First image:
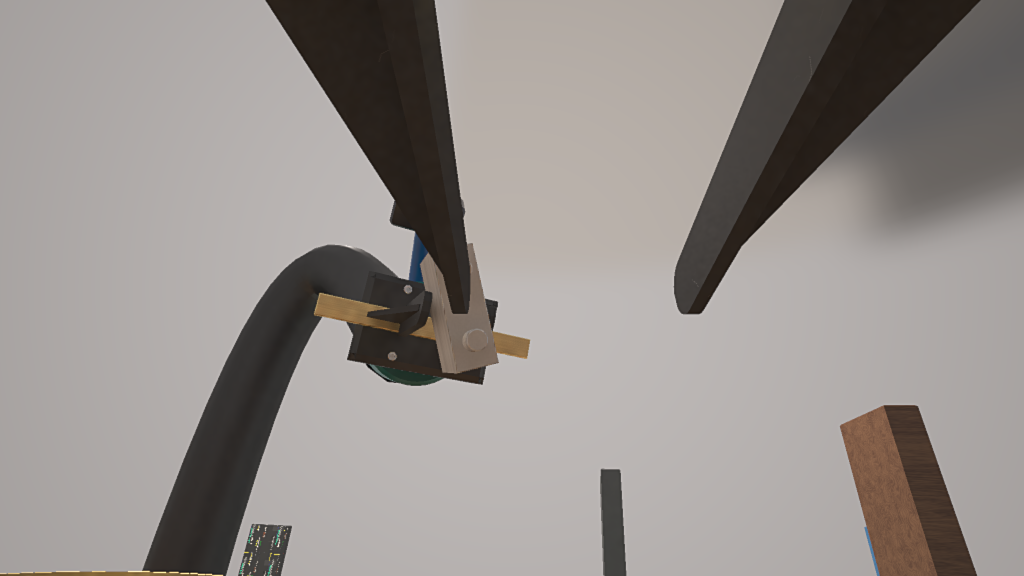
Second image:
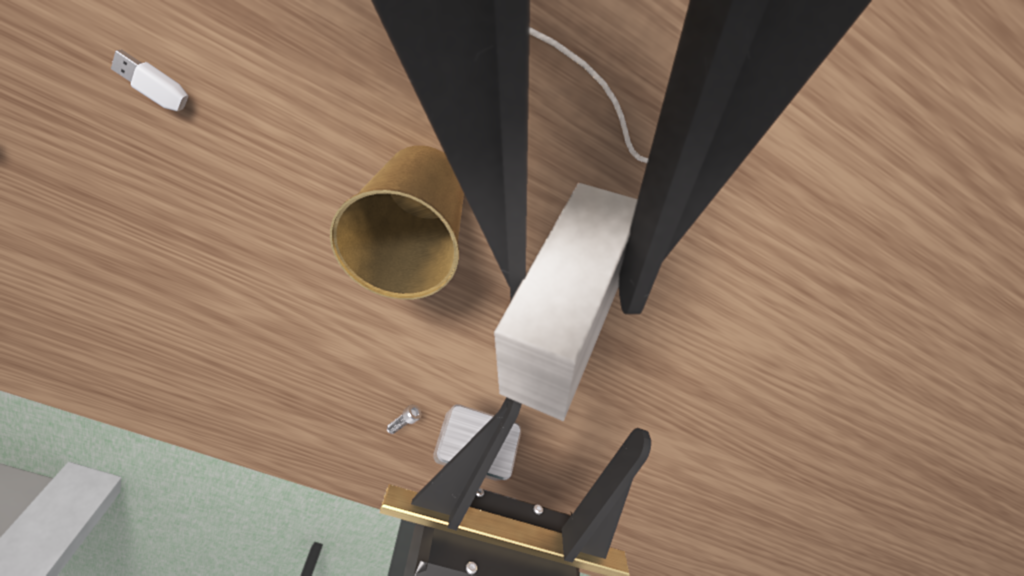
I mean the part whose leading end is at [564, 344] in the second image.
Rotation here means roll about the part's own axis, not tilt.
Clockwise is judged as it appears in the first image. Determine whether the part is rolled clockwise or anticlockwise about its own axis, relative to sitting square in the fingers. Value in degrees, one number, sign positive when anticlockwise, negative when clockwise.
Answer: 24.1
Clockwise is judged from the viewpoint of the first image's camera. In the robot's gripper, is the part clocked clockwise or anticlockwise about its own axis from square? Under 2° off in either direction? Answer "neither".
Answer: anticlockwise
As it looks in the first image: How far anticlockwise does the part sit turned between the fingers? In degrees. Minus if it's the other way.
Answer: 24.1
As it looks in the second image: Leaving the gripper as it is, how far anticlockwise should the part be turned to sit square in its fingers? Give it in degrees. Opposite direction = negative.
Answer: 24.1
